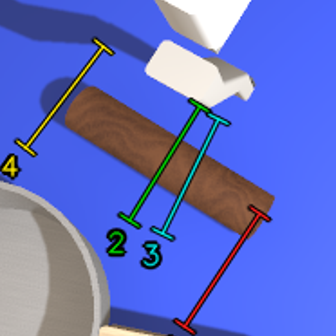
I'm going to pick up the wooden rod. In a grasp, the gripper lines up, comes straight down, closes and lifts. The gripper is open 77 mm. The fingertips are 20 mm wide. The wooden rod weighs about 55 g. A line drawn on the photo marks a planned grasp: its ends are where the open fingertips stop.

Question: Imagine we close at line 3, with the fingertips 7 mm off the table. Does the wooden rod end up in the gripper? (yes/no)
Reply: yes
